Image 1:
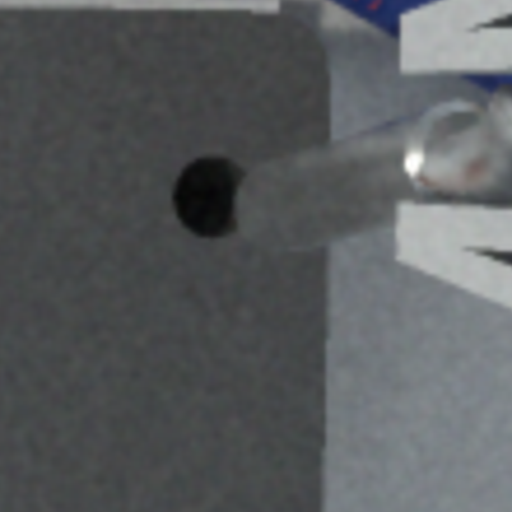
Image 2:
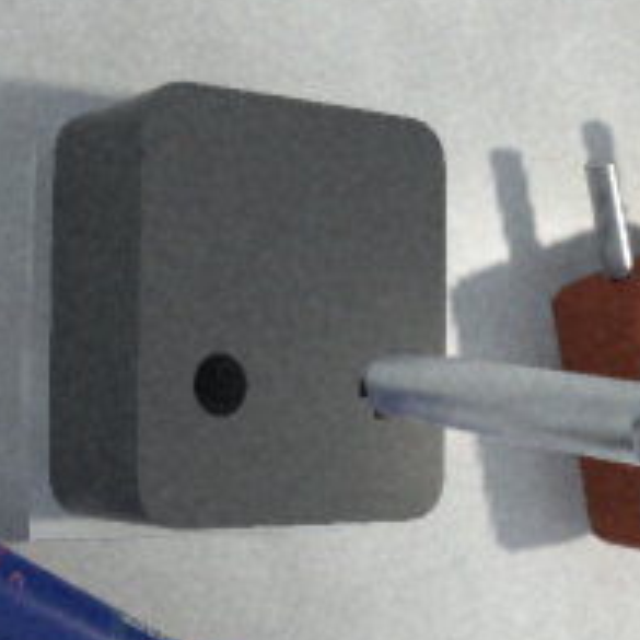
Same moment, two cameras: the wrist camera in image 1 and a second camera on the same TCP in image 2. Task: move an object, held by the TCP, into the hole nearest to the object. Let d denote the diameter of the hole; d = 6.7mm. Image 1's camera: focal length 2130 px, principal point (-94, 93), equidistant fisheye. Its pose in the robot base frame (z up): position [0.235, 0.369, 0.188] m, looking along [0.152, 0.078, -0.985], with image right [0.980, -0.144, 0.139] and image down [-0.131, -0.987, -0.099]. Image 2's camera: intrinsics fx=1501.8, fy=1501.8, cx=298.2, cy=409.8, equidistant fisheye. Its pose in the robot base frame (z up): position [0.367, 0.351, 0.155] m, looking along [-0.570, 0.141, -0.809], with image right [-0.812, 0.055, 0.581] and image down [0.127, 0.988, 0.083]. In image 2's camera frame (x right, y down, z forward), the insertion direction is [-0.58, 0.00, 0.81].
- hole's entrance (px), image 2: (220, 384)
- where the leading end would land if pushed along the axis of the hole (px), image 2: (241, 386)
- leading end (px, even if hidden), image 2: (389, 382)
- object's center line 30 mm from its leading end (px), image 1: (440, 164)
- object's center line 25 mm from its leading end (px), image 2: (585, 414)
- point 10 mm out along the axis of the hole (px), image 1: (250, 201)
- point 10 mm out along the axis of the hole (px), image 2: (275, 383)
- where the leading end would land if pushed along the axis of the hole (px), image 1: (181, 196)
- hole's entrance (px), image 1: (213, 197)
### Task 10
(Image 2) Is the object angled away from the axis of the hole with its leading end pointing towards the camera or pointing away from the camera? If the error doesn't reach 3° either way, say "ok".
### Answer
ok
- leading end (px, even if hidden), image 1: (275, 208)
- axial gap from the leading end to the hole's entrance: 24.5 mm
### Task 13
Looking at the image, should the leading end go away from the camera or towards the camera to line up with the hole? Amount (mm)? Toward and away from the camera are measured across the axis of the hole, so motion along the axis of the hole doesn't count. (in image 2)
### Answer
towards, 2.7 mm
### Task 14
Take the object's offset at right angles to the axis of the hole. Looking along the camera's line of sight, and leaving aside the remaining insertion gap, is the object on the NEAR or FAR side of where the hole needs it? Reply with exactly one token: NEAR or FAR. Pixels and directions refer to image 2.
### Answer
FAR
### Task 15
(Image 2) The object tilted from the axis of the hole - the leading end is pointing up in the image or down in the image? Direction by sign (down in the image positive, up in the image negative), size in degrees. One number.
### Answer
-7
